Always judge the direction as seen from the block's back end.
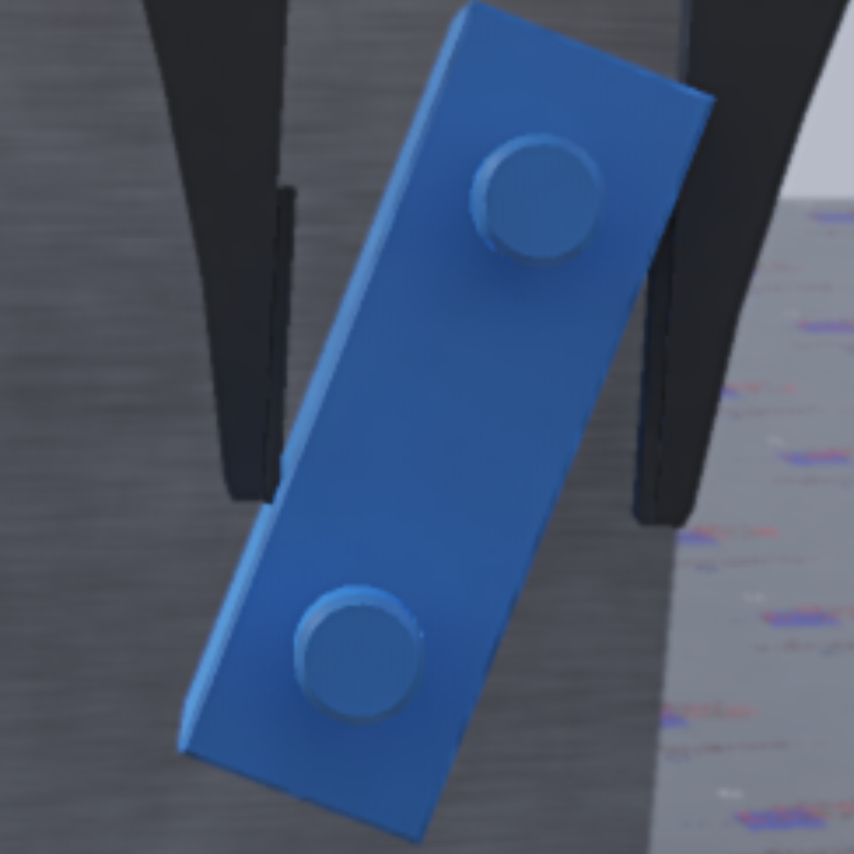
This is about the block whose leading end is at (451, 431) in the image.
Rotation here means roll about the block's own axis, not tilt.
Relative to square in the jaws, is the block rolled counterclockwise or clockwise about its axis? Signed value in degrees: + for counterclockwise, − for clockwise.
18

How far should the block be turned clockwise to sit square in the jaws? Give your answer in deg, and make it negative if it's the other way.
18
